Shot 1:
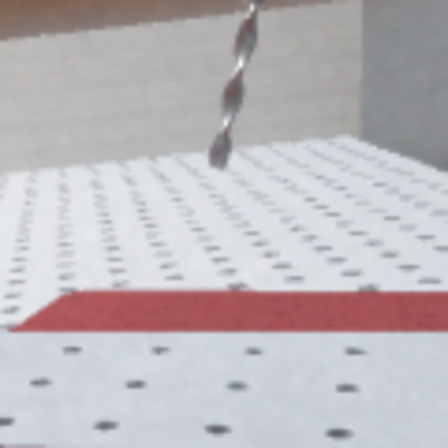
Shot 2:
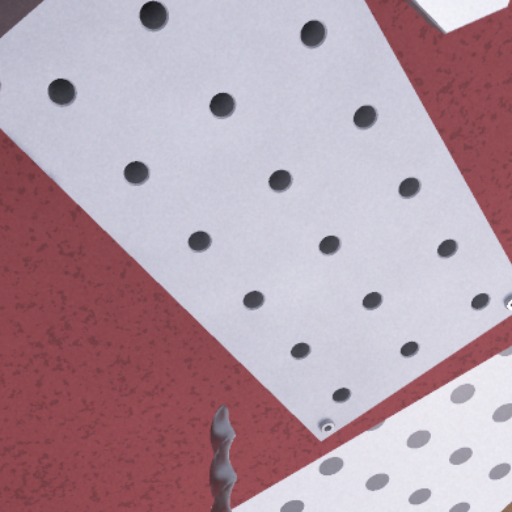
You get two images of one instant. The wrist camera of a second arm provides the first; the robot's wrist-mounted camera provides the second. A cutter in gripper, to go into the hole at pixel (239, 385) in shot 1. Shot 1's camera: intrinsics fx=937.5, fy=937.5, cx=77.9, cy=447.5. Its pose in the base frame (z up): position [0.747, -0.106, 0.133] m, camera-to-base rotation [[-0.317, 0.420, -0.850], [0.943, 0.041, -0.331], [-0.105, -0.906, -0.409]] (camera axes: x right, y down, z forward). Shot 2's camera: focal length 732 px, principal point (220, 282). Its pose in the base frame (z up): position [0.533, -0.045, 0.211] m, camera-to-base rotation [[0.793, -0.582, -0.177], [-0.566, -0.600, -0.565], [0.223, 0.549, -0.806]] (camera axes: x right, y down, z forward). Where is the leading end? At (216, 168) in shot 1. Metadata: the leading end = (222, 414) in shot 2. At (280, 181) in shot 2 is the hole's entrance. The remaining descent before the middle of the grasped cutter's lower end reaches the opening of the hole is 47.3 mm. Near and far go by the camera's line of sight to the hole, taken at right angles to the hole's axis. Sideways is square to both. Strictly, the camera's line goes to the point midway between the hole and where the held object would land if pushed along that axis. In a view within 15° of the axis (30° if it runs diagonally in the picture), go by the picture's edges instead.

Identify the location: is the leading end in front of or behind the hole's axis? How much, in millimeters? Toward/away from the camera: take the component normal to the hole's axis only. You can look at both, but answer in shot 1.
behind, 42 mm
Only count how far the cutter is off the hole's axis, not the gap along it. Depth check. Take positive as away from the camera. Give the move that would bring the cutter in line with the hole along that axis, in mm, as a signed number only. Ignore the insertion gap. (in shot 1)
-42
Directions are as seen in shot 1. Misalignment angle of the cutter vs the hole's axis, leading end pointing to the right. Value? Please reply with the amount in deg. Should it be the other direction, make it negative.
-16.0
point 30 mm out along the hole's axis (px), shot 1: (235, 268)
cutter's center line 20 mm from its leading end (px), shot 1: (234, 91)
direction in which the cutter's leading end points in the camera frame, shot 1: [-0.17, 0.89, 0.41]
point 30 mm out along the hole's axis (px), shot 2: (318, 238)
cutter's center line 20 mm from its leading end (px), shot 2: (223, 472)
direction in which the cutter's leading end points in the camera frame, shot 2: [0.00, -0.42, 0.91]
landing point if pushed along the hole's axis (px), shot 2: (184, 297)
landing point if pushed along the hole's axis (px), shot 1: (223, 334)
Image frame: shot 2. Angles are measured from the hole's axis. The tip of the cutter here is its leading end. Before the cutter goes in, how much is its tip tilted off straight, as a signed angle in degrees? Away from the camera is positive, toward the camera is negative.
+13.9°
